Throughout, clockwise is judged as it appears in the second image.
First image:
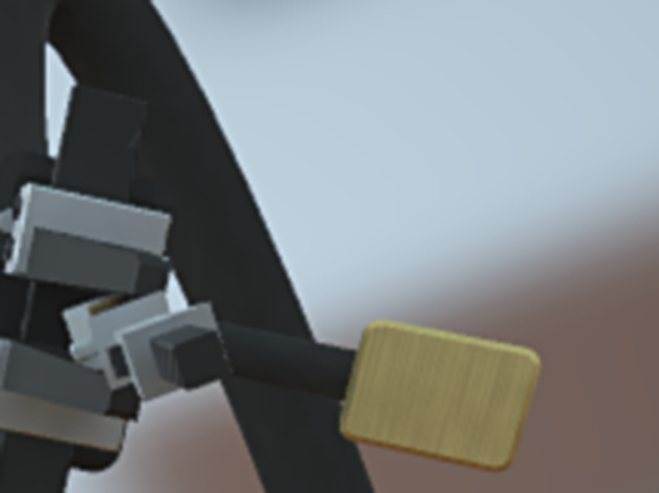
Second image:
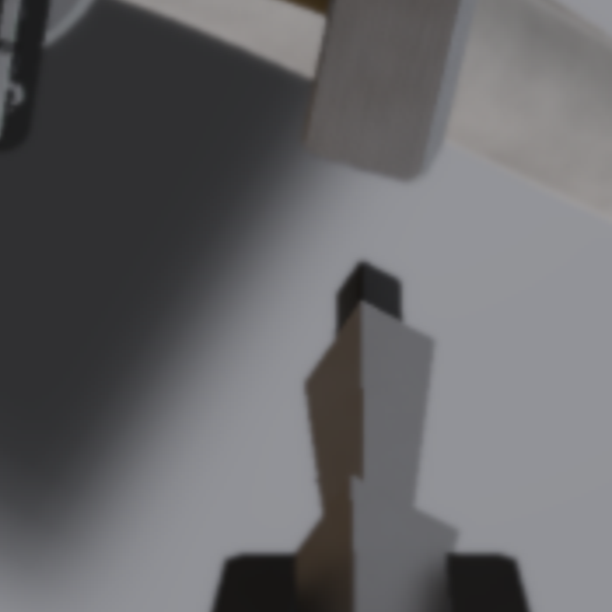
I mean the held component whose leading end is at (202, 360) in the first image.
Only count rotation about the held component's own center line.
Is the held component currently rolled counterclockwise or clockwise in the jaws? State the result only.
clockwise
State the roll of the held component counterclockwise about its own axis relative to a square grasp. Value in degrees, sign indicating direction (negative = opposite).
-32
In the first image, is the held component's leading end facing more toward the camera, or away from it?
toward
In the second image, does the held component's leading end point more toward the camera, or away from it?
away
